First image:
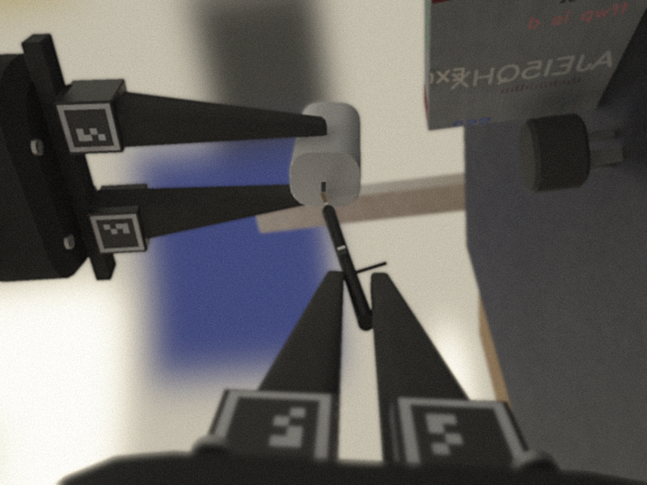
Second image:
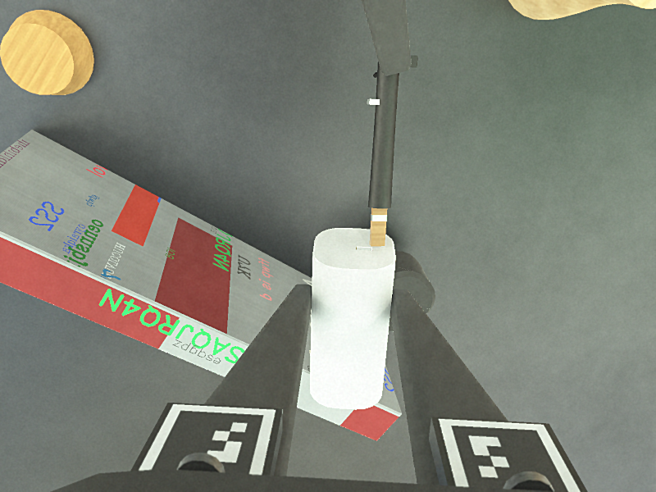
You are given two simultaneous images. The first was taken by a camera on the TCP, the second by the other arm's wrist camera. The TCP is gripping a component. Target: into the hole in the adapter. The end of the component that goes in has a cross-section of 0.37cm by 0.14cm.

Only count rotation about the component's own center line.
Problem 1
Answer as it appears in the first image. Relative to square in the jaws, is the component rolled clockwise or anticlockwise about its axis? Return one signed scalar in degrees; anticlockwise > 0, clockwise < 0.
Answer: 14.2

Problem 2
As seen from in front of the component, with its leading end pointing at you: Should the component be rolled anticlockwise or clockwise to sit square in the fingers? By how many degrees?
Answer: 14.2° anticlockwise

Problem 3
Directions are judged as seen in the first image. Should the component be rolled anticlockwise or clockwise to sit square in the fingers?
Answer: clockwise

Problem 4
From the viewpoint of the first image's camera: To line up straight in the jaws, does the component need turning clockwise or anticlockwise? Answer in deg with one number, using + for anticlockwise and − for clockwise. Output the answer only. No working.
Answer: -14.2
